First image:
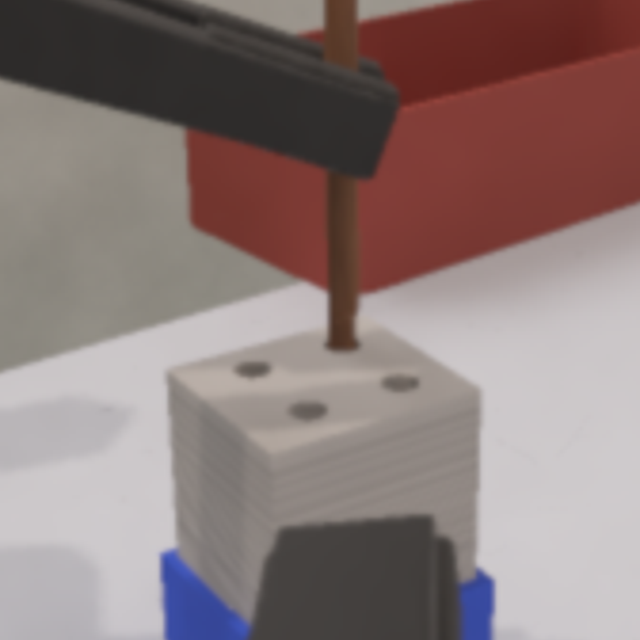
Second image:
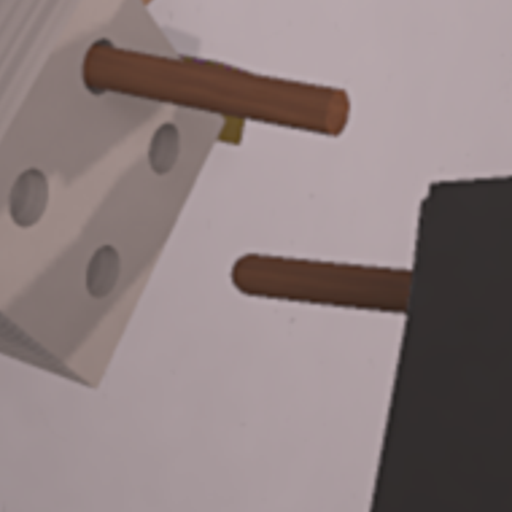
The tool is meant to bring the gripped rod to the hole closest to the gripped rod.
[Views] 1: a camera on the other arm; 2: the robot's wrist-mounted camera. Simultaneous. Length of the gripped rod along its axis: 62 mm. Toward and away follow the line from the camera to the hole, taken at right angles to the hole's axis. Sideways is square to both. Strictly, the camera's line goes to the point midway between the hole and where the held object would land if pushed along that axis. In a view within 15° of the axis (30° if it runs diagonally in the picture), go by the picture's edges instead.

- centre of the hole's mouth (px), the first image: (307, 410)
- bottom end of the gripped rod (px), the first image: (343, 321)
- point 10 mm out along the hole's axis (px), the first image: (306, 363)
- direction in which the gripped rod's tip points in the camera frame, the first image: [0.00, 0.96, 0.29]
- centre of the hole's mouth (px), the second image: (103, 272)
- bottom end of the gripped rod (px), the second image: (235, 272)
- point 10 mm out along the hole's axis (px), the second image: (159, 289)
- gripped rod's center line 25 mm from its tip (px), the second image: (393, 290)
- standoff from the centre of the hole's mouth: 18 mm
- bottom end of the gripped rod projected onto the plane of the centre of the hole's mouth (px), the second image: (131, 244)
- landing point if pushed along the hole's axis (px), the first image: (344, 408)

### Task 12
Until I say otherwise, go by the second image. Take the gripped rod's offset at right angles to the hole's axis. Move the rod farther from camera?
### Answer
No

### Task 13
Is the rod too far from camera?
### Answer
Yes

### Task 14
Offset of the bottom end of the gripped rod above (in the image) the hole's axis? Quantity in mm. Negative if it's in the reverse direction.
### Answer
5

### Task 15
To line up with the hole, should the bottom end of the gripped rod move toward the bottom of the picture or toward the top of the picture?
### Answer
down

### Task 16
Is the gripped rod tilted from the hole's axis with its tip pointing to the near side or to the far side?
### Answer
far side

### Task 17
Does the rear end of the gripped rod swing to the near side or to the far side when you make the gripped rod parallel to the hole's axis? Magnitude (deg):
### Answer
far side, 5 degrees

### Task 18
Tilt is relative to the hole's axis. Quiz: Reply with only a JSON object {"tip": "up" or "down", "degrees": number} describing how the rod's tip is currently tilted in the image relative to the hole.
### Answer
{"tip": "down", "degrees": 6}
